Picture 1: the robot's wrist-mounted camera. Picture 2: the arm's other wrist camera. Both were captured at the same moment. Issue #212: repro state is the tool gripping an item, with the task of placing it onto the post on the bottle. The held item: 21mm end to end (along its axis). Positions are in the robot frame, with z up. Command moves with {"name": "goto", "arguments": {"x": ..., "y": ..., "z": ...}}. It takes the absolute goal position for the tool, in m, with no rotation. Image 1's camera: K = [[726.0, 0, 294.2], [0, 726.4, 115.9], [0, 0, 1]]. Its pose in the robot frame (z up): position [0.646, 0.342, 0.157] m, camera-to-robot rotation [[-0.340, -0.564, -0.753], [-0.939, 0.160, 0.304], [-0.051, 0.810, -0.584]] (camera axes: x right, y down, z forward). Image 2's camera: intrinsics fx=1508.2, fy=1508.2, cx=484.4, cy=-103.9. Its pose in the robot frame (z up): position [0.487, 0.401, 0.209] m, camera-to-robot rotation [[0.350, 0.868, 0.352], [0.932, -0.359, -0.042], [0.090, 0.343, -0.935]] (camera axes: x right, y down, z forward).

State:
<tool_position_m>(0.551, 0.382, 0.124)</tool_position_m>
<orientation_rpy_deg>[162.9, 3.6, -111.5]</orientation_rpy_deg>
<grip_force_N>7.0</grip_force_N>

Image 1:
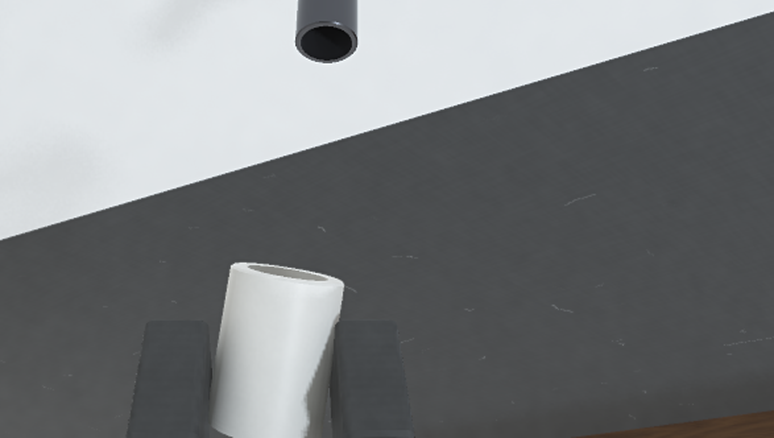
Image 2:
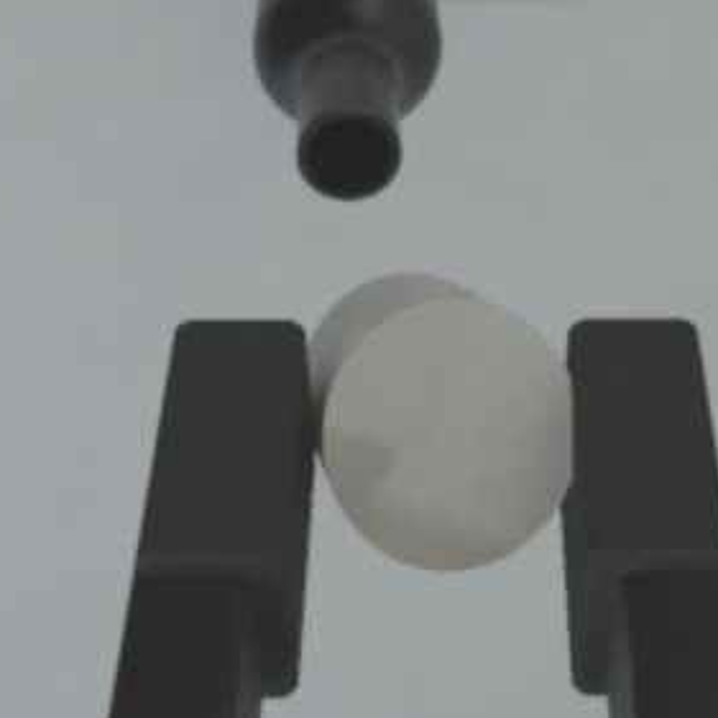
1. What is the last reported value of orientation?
[162.9, 3.6, -111.5]

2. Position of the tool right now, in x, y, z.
(0.551, 0.382, 0.124)

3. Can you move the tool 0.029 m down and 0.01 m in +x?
{"name": "goto", "arguments": {"x": 0.561, "y": 0.382, "z": 0.095}}

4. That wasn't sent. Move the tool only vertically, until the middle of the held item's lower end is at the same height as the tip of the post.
{"name": "goto", "arguments": {"x": 0.551, "y": 0.382, "z": 0.084}}
